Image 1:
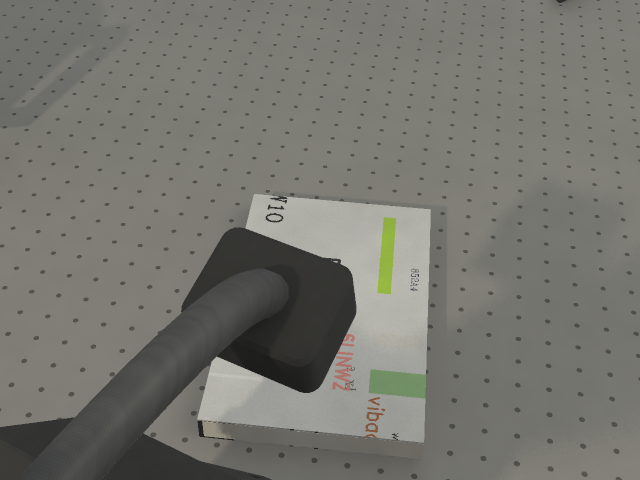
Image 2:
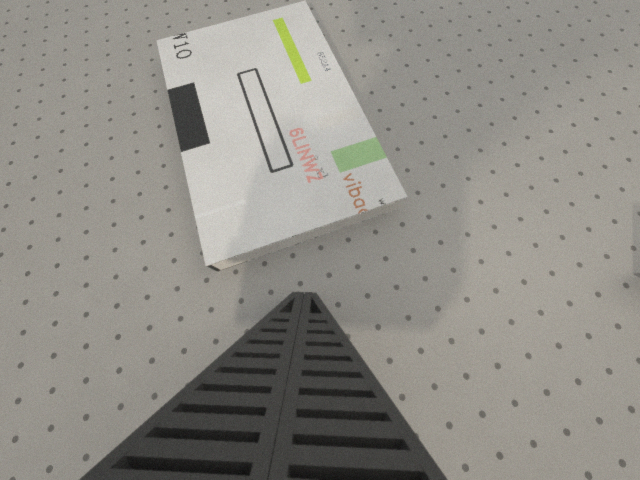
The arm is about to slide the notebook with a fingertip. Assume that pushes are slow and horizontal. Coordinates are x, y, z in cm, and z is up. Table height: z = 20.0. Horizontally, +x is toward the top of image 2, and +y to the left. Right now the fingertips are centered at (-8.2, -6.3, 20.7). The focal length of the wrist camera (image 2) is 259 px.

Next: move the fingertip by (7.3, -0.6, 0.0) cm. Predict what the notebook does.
It slides, and turns counterclockwise by about 10° (seen from above).

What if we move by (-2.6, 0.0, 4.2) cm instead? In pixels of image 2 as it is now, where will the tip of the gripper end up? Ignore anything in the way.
(287, 403)

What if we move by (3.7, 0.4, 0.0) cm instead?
(297, 223)

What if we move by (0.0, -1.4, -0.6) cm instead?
(337, 304)
